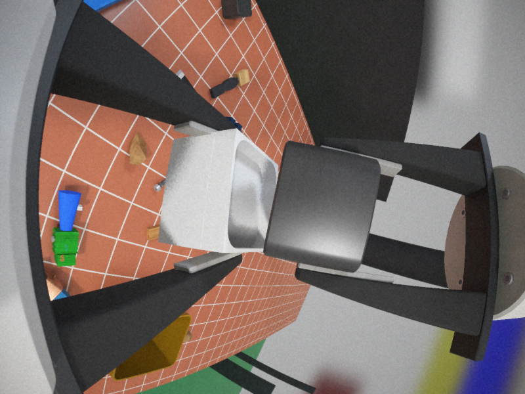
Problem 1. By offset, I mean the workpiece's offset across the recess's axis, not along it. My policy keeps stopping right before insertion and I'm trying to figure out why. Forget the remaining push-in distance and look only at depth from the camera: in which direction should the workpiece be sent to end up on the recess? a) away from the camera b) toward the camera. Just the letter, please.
a

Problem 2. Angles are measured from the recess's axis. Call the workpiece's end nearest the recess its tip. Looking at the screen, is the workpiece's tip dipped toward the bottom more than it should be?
No

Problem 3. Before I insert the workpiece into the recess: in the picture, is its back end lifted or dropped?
Dropped

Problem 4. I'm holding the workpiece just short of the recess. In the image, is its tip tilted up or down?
Up

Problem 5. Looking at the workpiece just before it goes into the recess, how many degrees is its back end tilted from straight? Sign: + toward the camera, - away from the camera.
-17°

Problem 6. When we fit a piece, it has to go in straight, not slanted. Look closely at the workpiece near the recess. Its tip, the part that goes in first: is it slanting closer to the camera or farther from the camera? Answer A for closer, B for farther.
A
